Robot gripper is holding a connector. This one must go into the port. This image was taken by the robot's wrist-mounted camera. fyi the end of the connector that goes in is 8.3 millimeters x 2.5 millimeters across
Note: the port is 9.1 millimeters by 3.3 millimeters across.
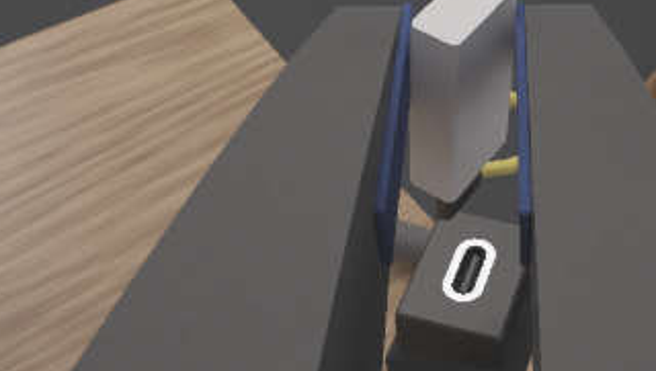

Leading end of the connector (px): (458, 198)
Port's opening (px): (469, 269)
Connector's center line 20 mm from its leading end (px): (462, 84)
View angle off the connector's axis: 38°
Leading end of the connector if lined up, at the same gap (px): (467, 175)
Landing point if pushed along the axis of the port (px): (460, 291)
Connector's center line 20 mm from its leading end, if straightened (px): (454, 74)
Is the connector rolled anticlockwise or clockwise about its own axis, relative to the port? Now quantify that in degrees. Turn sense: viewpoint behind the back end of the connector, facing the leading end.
16° clockwise
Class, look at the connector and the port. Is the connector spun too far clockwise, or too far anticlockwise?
clockwise
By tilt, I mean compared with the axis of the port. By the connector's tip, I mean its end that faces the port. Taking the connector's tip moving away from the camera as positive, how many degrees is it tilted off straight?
5°
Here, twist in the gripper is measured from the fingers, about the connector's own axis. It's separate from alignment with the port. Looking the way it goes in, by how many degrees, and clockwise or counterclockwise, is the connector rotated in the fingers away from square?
It's rotated 31° clockwise away from square.
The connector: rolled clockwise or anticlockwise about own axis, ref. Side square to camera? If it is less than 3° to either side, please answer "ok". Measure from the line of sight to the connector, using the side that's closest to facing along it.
Clockwise
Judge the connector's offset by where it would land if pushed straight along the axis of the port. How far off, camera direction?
3.8 mm too close to the camera.
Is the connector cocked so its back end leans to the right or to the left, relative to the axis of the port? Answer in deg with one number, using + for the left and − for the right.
-2
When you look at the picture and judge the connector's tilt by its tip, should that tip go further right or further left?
The tip should go further right.
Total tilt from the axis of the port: 5°
